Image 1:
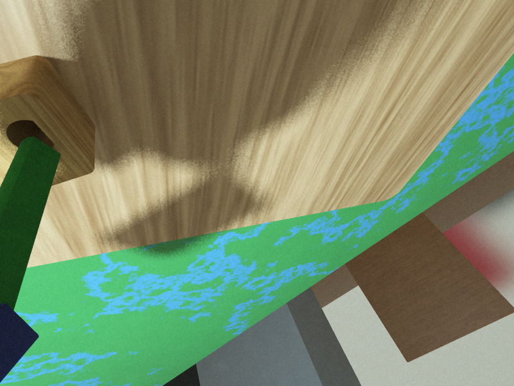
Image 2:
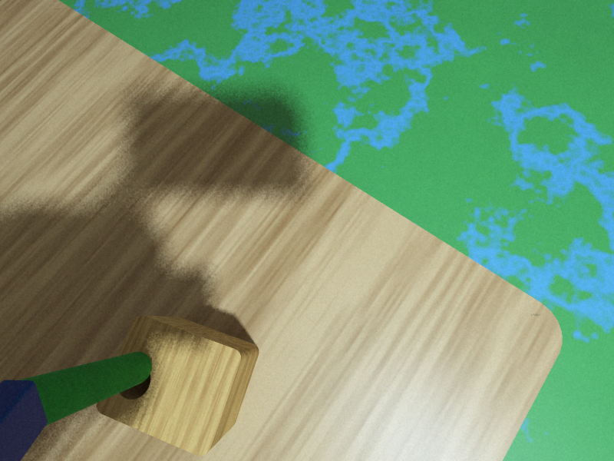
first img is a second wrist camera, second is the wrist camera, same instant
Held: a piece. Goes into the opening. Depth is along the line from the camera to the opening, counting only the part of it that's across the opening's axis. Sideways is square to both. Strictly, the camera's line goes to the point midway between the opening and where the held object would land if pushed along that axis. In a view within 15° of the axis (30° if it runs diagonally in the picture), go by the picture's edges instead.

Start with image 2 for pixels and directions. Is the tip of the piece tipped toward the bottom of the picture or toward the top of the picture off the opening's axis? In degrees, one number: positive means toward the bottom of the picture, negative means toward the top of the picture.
-3
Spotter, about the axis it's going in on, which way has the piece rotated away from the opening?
Counterclockwise
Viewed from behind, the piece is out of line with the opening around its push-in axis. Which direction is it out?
Counterclockwise
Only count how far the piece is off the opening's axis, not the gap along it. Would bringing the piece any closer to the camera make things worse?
Yes
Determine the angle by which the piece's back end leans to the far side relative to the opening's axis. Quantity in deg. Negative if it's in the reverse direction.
-5
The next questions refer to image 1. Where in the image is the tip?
[41, 149]
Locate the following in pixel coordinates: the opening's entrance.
[31, 136]
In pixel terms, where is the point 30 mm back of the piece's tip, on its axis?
[13, 222]
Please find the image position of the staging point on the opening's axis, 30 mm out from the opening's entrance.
[13, 204]
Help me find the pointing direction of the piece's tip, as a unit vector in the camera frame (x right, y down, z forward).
[-0.25, -0.75, 0.62]
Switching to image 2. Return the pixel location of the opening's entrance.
[133, 380]
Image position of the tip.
[136, 368]
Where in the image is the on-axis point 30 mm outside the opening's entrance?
[65, 399]
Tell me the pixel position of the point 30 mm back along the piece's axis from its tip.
[78, 387]
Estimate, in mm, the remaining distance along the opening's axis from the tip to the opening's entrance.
1.8 mm
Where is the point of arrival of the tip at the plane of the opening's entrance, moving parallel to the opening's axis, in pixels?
[139, 367]
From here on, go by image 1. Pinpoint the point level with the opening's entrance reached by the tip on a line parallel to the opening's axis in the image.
[41, 146]
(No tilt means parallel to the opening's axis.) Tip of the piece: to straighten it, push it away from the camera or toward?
Away
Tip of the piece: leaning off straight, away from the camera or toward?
Toward
